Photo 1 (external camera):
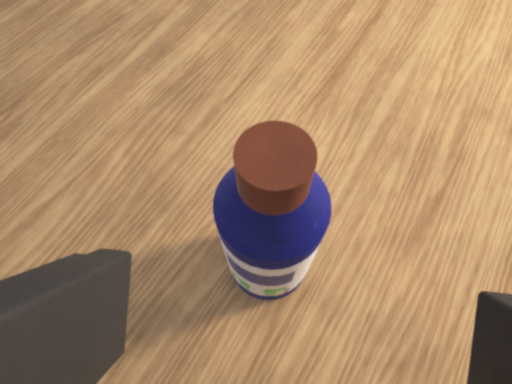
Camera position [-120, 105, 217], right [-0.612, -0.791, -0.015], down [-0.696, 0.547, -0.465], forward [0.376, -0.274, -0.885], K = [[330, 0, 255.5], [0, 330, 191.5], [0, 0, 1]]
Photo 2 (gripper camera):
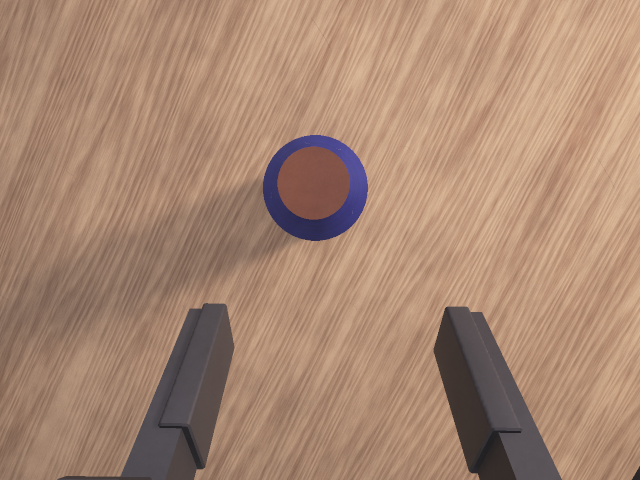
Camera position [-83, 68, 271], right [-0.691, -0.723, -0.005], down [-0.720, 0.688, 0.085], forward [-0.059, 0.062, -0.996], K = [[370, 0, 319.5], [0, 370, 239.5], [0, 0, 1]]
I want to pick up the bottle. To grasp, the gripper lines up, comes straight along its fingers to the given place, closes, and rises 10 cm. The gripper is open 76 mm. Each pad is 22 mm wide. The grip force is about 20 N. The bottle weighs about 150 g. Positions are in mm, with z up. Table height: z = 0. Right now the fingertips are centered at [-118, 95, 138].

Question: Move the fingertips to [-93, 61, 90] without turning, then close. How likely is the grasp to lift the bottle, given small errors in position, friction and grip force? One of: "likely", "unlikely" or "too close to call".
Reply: too close to call
